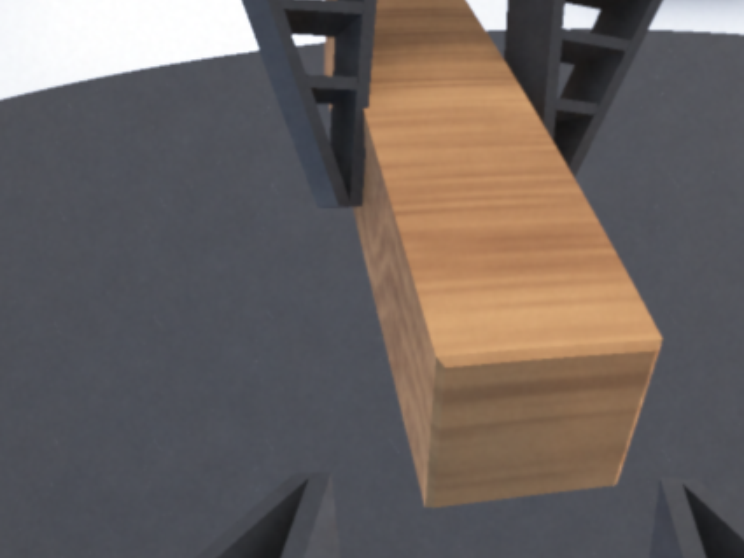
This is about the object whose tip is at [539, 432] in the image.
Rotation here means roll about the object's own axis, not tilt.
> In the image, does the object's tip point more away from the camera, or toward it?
toward
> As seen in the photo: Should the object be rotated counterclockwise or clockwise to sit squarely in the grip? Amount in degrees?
9° clockwise
